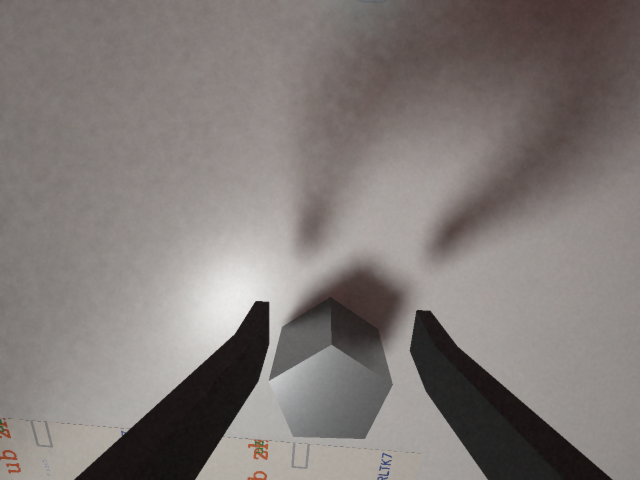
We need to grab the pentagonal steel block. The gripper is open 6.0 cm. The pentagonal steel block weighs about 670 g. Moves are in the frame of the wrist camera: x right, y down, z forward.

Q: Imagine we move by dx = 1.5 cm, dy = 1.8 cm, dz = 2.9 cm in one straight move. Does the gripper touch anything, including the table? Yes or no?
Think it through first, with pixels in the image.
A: Path of the gripper's tip: [341, 327] to [365, 346]
Height above the table: 4.2 cm to 2.0 cm
After 2.1 cm, a finger hits the pentagonal steel block at [290, 352].
Answer: Yes

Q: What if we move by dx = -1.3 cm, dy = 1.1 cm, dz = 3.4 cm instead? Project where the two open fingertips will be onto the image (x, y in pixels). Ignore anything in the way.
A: [256, 326] and [369, 332]

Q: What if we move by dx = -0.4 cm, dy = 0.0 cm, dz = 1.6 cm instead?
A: [267, 313] and [394, 321]

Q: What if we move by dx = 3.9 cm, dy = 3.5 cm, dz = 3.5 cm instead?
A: [353, 370] and [466, 377]

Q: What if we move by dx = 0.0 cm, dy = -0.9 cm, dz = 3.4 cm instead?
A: [280, 289] and [393, 295]

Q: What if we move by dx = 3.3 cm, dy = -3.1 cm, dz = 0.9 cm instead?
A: [347, 247] and [481, 255]

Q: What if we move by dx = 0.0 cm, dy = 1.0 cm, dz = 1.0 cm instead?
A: [273, 339] and [406, 347]

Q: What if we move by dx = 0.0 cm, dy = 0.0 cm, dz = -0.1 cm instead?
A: [269, 323] and [413, 331]
